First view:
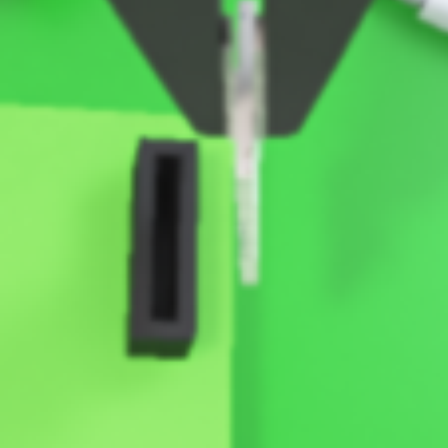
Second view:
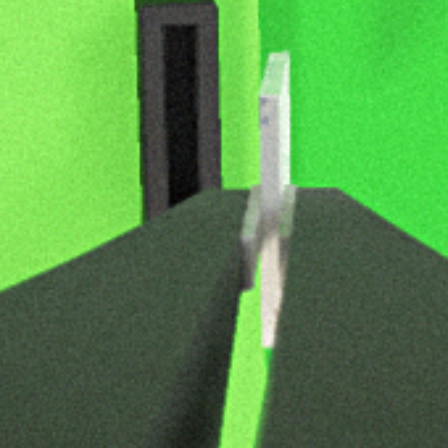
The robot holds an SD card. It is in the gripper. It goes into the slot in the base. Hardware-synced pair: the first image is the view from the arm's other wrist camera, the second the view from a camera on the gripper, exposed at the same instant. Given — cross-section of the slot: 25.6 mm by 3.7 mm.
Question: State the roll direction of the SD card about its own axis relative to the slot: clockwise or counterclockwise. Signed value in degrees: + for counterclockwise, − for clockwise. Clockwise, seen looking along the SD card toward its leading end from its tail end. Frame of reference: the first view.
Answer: 0

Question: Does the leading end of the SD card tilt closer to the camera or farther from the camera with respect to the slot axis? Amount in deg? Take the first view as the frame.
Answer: Closer, 1 degree

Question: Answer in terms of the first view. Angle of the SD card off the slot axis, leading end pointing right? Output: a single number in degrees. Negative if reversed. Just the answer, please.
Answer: +11

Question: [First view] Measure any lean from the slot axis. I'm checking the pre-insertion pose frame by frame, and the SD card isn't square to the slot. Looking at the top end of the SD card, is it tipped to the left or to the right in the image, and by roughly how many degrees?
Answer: To the left, about 11°
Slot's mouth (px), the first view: [166, 235]
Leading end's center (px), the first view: [250, 202]
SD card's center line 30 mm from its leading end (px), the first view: [246, 92]
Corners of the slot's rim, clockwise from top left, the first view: [156, 153], [181, 154], [177, 320], [151, 318]
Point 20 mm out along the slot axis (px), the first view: [182, 182]
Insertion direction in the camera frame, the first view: [-0.18, 0.29, 0.94]
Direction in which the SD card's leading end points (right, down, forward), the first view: [0.00, 0.35, 0.94]
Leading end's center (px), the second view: [280, 156]
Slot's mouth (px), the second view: [182, 130]
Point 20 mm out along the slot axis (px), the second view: [198, 172]
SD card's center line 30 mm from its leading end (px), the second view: [272, 216]
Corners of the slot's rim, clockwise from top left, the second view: [164, 27], [195, 26], [200, 230], [170, 232]
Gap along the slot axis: 15 mm
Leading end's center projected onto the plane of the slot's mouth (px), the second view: [263, 126]
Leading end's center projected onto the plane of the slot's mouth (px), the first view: [234, 239]
